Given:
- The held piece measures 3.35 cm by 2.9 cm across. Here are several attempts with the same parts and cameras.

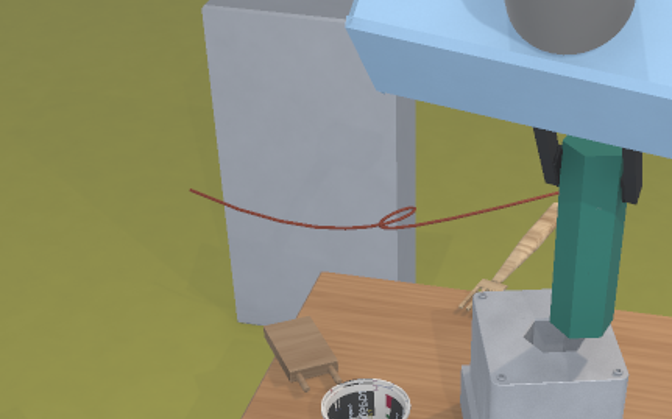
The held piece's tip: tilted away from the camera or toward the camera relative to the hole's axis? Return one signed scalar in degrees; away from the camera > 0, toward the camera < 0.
4
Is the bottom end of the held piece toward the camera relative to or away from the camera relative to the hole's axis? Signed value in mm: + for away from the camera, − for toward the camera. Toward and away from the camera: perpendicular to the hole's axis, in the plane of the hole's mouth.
-7.5
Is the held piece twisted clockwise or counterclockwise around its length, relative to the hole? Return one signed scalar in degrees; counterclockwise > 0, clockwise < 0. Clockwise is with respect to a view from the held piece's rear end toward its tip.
-2
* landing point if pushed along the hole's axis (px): (578, 344)
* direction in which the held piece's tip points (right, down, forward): [-0.01, 0.72, 0.70]

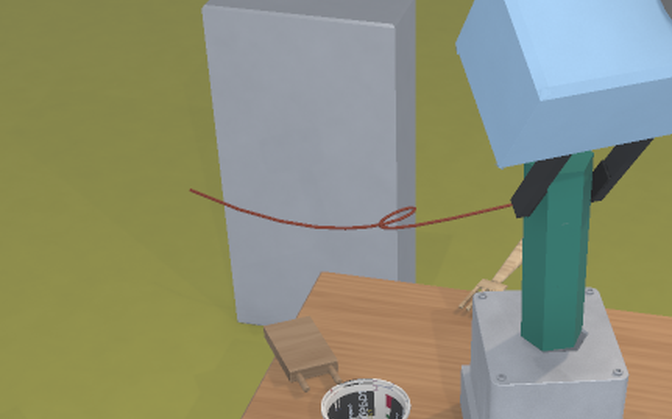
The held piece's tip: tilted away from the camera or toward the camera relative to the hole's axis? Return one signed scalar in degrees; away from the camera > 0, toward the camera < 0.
5
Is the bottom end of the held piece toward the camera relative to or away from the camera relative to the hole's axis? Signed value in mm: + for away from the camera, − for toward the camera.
-5.7
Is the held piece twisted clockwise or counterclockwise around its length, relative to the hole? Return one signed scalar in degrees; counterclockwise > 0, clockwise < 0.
4
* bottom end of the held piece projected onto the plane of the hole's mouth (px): (551, 340)
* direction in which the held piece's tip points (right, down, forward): [0.02, 0.71, 0.71]

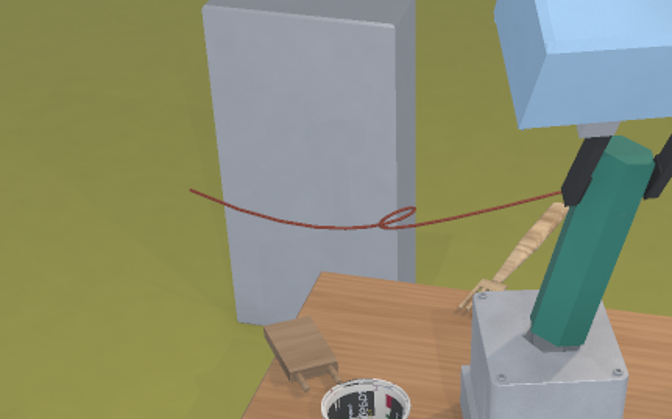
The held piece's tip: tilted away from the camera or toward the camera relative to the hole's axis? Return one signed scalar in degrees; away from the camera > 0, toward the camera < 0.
-4
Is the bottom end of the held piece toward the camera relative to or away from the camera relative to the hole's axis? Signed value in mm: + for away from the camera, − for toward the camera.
-2.9
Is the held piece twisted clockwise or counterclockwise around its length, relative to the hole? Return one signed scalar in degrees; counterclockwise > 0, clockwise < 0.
22
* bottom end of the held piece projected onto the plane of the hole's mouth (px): (556, 337)
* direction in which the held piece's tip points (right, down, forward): [-0.27, 0.76, 0.59]

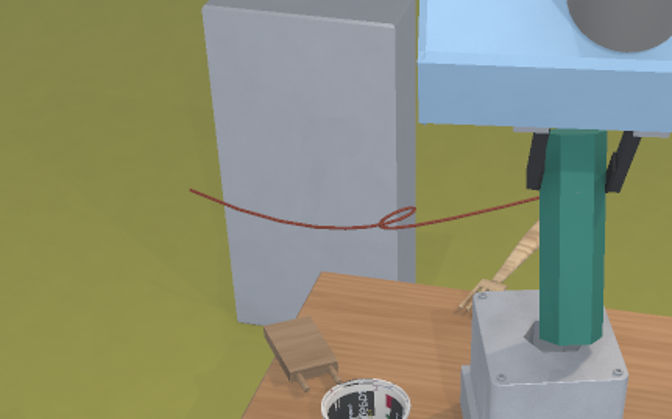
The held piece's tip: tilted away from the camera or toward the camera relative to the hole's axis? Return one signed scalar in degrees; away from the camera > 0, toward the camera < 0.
-19
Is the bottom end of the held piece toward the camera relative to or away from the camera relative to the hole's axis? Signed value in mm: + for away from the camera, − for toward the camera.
-10.3
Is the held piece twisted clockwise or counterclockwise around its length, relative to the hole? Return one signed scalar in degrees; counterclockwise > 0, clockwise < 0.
-3
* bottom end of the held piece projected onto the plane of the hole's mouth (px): (570, 347)
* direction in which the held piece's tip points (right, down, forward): [0.02, 0.93, 0.36]

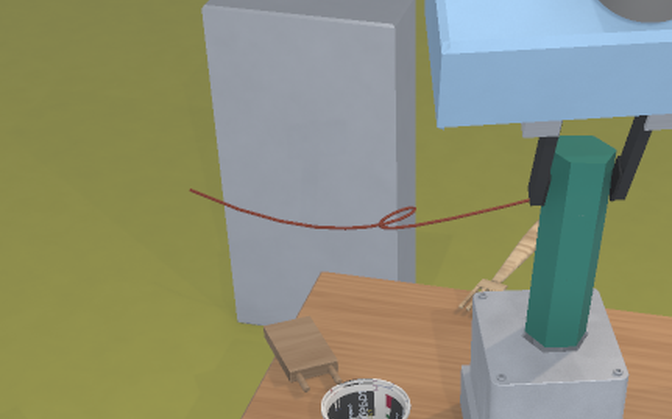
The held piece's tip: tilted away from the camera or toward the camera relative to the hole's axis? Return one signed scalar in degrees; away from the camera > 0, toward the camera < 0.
-1
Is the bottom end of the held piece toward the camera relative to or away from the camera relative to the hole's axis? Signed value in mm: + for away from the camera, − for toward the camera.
0.2
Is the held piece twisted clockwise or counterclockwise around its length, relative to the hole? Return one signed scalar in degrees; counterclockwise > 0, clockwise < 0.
0
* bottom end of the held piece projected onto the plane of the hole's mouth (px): (555, 334)
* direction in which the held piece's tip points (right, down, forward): [-0.08, 0.76, 0.64]

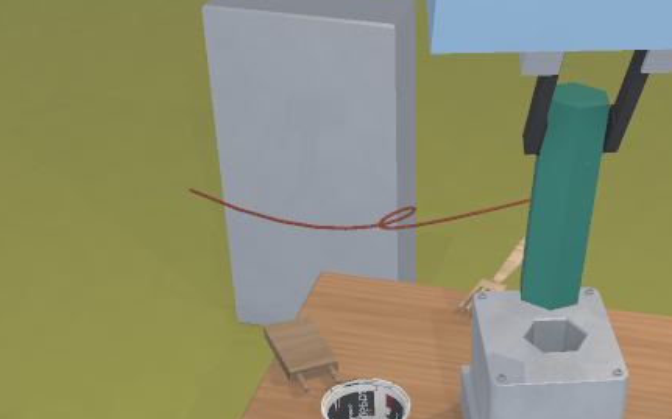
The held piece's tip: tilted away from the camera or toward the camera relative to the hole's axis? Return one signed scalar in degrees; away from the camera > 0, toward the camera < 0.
-4
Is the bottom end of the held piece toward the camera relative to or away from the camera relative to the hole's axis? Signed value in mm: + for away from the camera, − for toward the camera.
-7.4
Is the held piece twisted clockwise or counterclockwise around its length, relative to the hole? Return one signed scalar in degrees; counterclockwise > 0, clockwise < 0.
24
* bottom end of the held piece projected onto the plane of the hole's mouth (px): (544, 341)
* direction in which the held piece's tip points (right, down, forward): [-0.09, 0.80, 0.60]

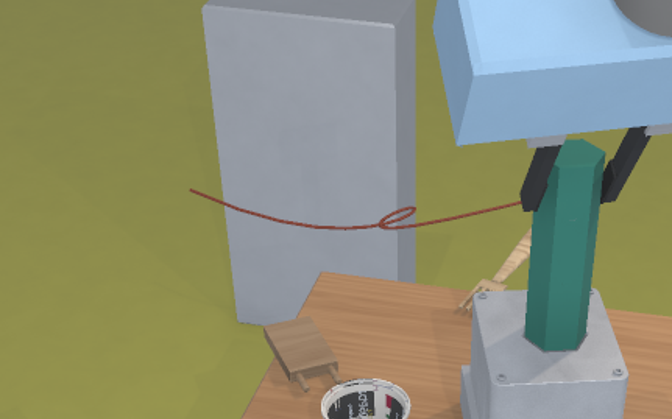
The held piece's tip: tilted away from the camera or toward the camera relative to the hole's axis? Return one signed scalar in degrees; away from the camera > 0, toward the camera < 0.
0
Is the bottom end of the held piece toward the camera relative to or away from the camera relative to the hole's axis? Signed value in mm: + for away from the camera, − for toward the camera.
-0.1
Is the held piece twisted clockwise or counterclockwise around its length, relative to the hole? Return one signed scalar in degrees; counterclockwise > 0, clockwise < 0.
0
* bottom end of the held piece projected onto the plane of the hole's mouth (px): (555, 334)
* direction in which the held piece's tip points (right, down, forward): [-0.03, 0.76, 0.65]

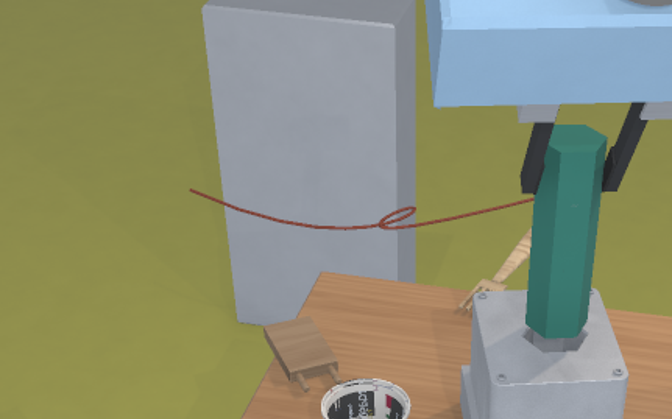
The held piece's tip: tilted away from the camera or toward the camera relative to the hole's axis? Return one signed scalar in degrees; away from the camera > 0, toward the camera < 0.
0
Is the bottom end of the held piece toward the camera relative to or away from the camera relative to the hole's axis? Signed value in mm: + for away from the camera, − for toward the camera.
0.0
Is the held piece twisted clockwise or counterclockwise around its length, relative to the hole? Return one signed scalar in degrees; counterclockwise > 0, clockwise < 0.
0
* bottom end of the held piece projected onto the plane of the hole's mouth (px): (555, 334)
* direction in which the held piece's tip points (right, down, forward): [-0.03, 0.76, 0.65]
